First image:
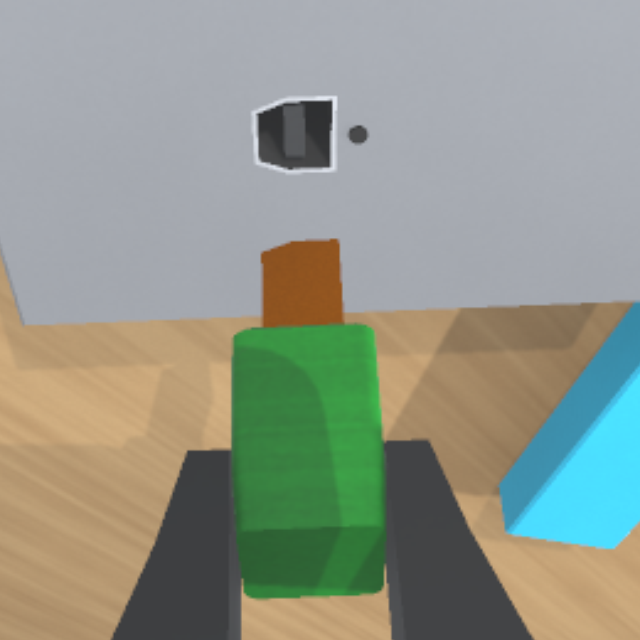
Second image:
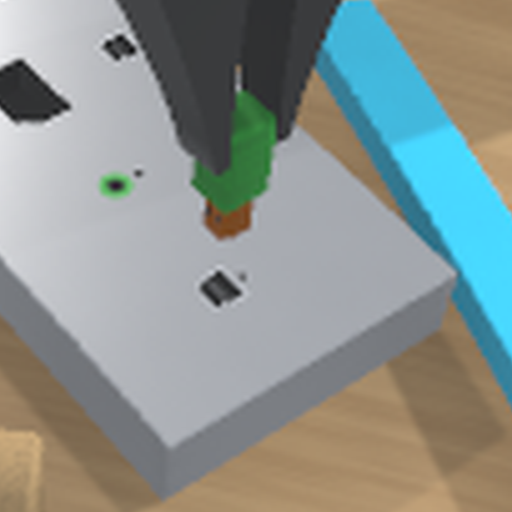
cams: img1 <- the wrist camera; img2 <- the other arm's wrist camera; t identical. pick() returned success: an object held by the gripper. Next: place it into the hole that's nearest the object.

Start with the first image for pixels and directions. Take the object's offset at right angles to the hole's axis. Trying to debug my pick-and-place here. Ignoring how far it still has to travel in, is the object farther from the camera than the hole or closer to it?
Closer
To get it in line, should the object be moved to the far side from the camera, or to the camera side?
To the far side from the camera, 1 mm.
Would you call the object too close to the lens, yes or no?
Yes
